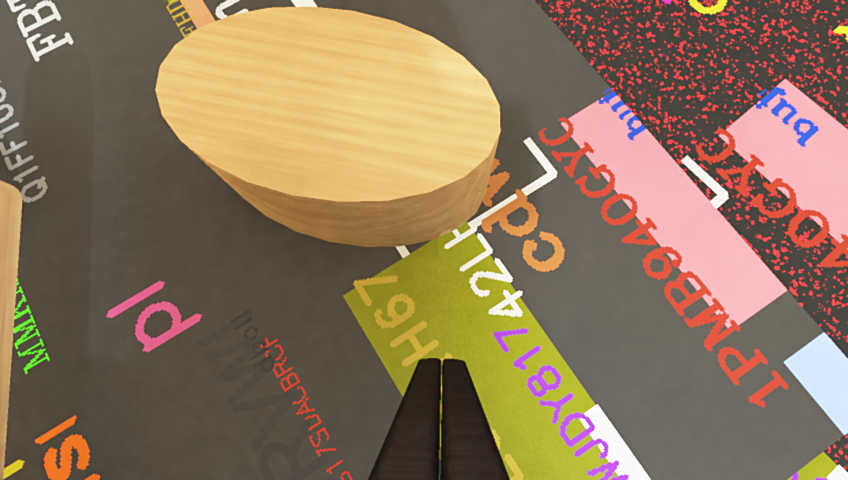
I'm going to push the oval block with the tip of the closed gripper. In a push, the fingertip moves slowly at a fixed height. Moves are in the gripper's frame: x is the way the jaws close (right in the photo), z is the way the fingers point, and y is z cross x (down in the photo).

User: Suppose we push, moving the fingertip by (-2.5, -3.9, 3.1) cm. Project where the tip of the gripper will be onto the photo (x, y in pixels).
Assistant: (357, 182)

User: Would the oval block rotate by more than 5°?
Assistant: No
